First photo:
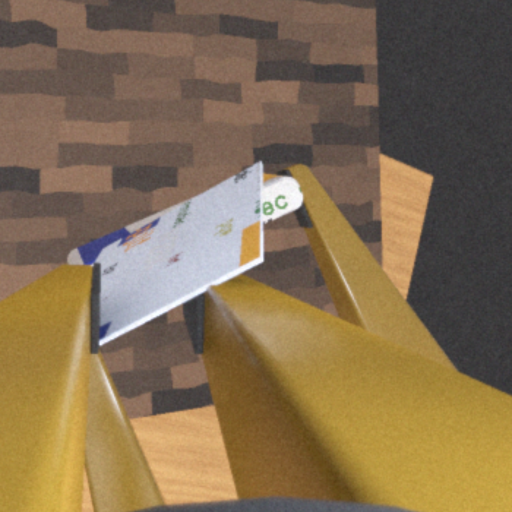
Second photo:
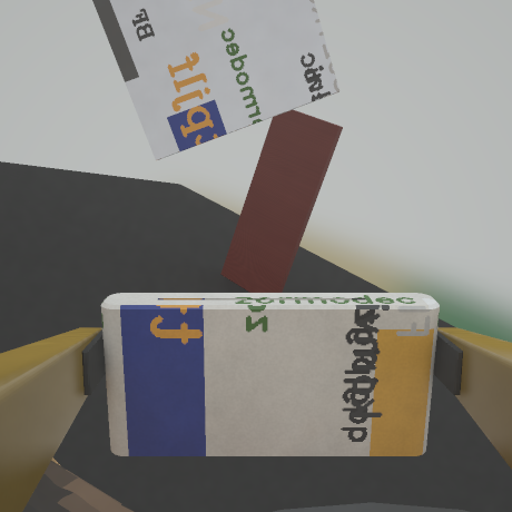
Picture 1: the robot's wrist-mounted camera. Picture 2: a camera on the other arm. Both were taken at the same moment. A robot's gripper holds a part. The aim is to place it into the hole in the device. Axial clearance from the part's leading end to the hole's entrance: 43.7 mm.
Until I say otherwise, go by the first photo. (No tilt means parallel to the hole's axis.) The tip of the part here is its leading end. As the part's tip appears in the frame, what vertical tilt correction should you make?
Tip tilted down
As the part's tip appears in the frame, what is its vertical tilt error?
Tip tilted up
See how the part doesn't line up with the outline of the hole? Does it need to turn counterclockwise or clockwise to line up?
clockwise
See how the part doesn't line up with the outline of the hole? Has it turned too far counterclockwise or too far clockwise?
counterclockwise
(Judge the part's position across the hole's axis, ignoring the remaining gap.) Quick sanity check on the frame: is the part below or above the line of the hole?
Above
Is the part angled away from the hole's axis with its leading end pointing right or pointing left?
right
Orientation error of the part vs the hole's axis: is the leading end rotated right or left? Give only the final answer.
right
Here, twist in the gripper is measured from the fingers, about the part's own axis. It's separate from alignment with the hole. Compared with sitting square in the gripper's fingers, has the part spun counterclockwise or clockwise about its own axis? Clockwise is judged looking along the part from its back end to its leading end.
counterclockwise
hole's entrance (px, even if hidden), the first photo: [184, 240]
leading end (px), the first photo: [180, 207]
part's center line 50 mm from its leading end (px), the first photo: [158, 262]
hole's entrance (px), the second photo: [261, 298]
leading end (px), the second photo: [248, 126]
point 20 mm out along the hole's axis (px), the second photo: [262, 223]
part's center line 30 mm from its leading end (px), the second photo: [210, 12]
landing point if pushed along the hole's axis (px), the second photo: [248, 280]
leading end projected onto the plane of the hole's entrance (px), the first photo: [156, 196]
